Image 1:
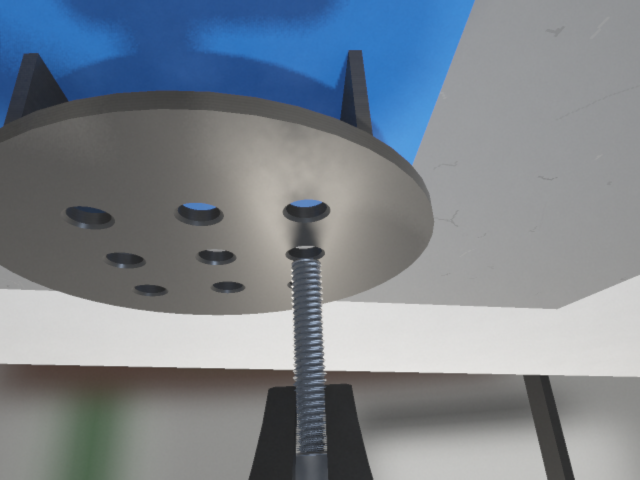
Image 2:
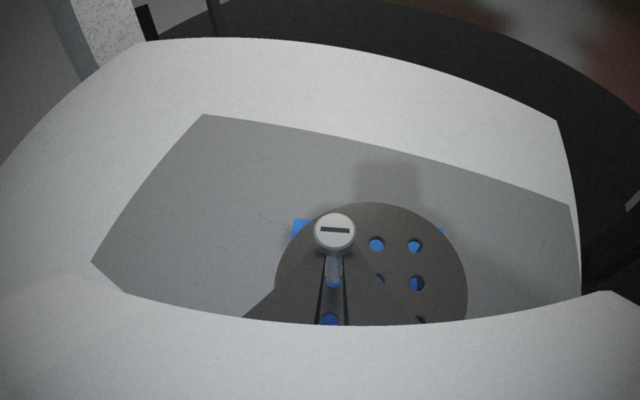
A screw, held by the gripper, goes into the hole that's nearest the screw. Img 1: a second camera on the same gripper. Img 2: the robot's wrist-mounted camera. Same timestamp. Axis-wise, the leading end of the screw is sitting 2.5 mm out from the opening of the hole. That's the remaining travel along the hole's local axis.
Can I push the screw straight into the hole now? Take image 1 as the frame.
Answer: Yes. It's lined up and straight, so push it straight in.
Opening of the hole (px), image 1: (305, 254)
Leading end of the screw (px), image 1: (306, 263)
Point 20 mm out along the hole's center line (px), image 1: (308, 328)
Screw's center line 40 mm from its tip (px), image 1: (311, 427)
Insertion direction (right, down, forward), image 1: [-0.06, -0.90, 0.43]
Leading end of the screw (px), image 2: (333, 277)
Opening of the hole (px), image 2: (333, 279)
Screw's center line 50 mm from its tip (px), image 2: (334, 233)
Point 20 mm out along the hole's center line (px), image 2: (333, 266)
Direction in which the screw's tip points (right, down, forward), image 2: [0.03, 0.58, 0.82]
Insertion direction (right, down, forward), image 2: [0.05, 0.58, 0.82]
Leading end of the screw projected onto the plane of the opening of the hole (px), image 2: (333, 279)
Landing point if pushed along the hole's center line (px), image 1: (305, 254)
